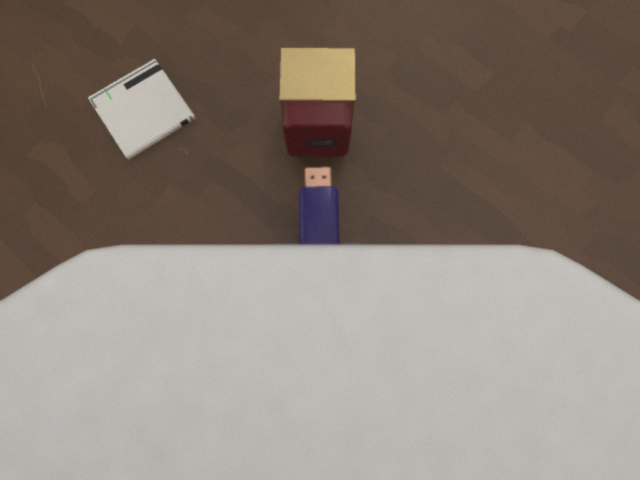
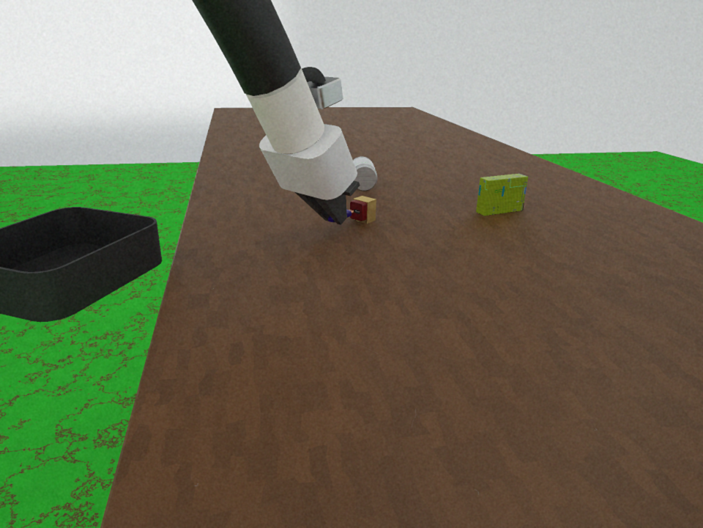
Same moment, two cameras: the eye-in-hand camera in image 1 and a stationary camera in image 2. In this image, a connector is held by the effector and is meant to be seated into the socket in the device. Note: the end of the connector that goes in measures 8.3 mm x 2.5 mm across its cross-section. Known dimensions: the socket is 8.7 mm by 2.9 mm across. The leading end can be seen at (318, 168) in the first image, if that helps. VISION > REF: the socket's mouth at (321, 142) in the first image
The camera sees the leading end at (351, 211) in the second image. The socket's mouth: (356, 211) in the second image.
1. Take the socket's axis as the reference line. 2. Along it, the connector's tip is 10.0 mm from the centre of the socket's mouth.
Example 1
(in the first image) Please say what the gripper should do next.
Tilt the connector's back end 2 degrees to the near side, pivoting on its leading end. Move the connector 1.0 mm right and 2.8 mm to the far side. Then slide it straight in.
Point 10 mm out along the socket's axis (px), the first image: (321, 171)
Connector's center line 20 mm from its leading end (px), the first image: (319, 230)
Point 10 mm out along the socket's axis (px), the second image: (351, 213)
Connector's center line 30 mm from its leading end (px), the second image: (335, 217)
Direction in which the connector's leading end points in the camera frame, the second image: [0.62, -0.34, 0.71]
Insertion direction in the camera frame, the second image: [0.64, -0.29, 0.71]
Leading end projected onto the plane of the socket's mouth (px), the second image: (356, 209)
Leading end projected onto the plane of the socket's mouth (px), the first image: (318, 139)
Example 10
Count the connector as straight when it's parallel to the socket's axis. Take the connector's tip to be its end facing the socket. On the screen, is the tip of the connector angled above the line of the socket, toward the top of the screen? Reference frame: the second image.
Yes
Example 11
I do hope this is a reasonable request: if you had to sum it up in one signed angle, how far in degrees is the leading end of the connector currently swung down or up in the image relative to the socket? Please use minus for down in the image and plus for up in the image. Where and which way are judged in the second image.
+3°
